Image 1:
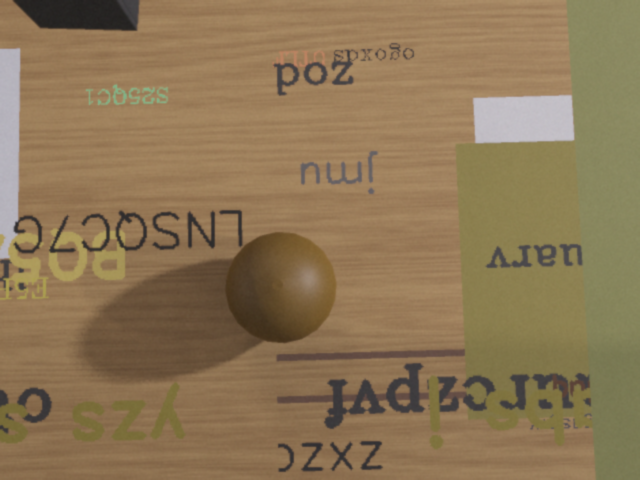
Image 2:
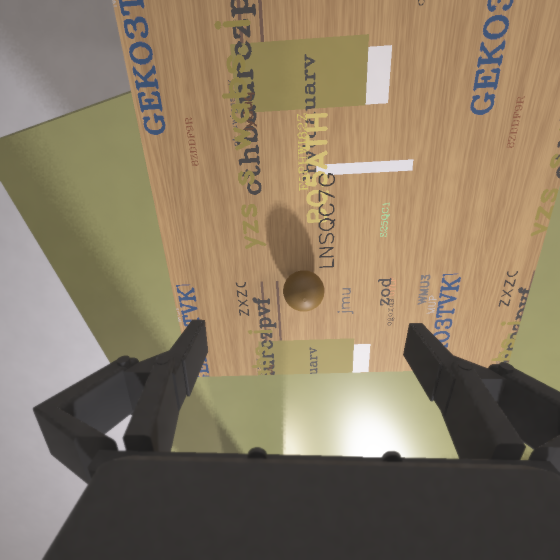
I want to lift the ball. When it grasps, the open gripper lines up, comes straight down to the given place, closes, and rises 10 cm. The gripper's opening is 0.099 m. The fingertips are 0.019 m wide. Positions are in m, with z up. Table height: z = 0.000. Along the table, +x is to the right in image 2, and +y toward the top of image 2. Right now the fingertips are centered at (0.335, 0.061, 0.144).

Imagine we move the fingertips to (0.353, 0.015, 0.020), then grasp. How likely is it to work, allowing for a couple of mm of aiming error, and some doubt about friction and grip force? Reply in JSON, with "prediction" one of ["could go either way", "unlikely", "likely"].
{"prediction": "could go either way"}
